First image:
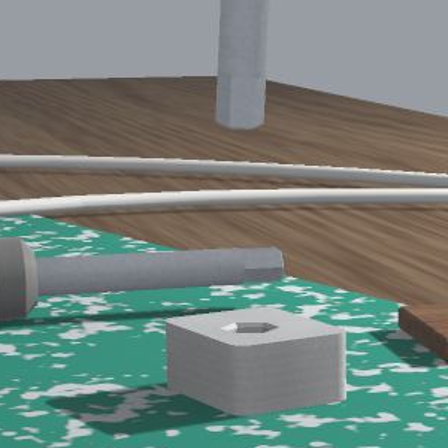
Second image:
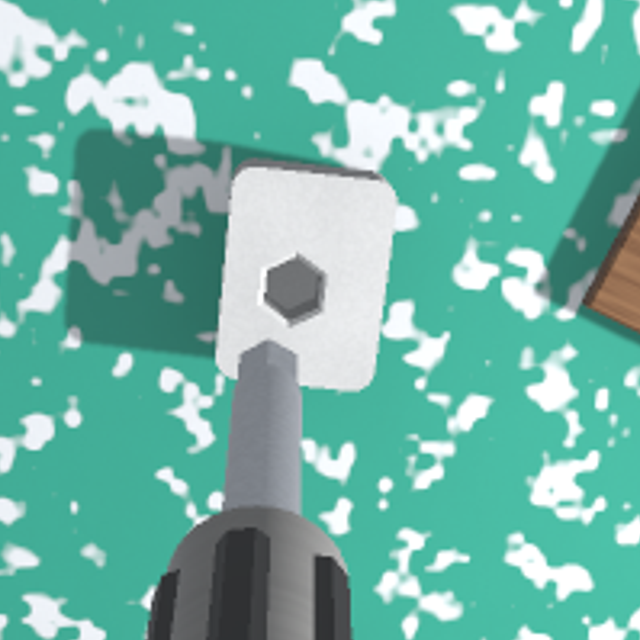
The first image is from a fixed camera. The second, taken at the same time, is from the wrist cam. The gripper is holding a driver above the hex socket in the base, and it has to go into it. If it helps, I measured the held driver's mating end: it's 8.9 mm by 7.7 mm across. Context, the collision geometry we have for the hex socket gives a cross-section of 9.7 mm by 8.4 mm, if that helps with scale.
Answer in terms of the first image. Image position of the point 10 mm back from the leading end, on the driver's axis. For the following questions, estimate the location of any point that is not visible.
x=242, y=71

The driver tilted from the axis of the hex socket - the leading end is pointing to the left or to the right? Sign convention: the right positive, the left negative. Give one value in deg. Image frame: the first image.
-4

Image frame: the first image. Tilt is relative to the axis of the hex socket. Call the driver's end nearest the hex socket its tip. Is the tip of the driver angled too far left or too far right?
Too far left

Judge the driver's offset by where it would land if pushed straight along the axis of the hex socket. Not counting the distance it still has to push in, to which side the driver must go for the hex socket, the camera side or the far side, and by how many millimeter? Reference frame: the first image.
To the far side, 6 mm.

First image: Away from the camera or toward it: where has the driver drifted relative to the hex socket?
Toward it

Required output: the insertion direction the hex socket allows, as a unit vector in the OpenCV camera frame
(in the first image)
[0.00, 0.98, 0.22]

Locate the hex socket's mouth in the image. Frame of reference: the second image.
x=292, y=290

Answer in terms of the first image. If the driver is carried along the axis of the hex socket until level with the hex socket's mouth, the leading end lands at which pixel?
x=243, y=333

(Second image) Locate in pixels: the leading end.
x=268, y=369

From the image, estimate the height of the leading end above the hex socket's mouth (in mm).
39 mm

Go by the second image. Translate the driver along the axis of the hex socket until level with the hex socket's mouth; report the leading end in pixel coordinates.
x=265, y=315

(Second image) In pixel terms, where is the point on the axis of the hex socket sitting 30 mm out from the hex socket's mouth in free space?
x=298, y=326

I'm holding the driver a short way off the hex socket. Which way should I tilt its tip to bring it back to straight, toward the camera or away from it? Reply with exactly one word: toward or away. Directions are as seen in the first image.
toward

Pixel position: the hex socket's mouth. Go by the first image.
x=249, y=327

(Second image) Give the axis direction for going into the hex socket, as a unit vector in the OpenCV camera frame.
[0.00, -0.42, 0.91]

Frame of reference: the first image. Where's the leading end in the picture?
x=239, y=124
